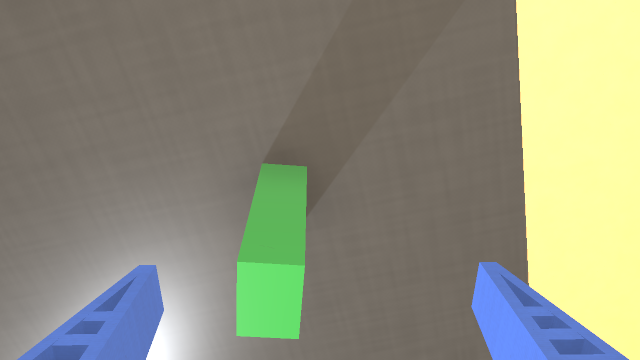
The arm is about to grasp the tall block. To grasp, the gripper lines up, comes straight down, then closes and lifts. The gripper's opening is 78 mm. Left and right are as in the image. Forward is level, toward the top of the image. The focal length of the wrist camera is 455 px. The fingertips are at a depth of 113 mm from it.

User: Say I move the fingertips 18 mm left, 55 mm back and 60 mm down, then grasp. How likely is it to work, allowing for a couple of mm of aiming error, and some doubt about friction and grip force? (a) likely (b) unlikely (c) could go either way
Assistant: b

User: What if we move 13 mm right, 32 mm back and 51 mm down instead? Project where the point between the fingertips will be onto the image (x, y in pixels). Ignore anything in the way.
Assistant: (352, 269)
